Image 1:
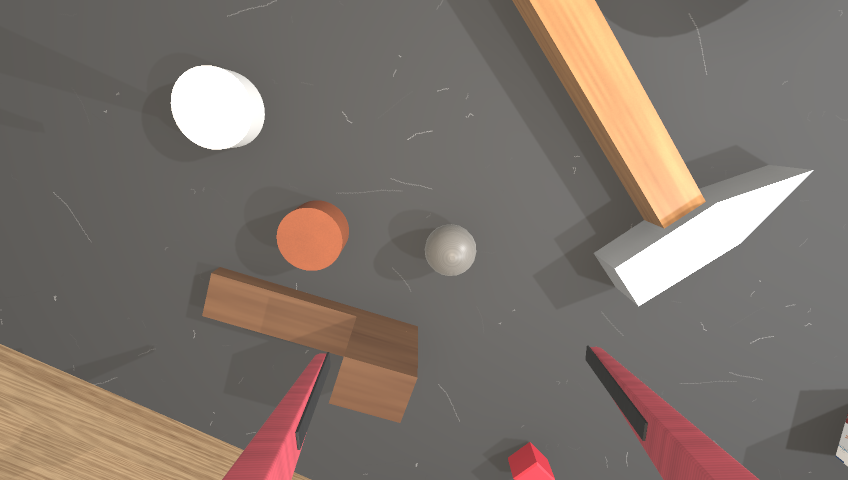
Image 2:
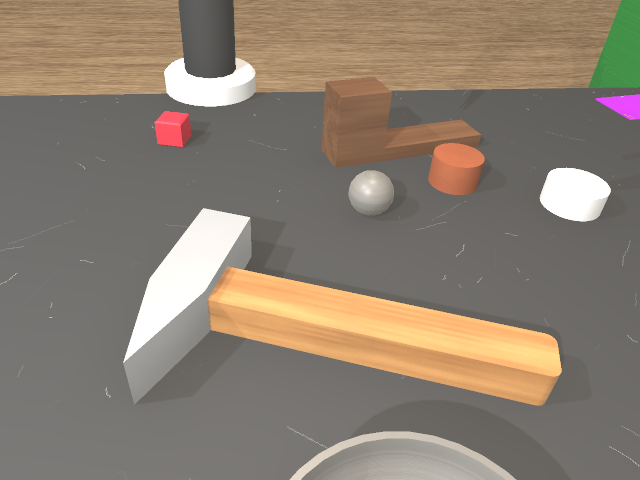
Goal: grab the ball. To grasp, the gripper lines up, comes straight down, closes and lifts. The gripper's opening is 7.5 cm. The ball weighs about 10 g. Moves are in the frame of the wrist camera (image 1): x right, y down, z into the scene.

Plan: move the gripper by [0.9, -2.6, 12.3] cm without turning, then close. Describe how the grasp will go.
It slips out of the fingers as they lift.

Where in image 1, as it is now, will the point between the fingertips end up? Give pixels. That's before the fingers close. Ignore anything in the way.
[455, 254]

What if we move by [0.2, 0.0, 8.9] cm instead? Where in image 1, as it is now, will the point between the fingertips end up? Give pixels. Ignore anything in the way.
[447, 306]

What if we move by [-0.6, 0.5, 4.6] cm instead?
[434, 336]

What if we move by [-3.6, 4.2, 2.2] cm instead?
[350, 458]

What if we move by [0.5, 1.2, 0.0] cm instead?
[475, 395]
